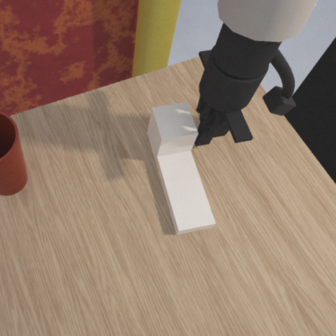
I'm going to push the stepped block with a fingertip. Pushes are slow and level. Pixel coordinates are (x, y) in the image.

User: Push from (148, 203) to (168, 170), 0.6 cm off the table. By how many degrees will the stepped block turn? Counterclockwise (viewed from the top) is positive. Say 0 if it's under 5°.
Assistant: 14
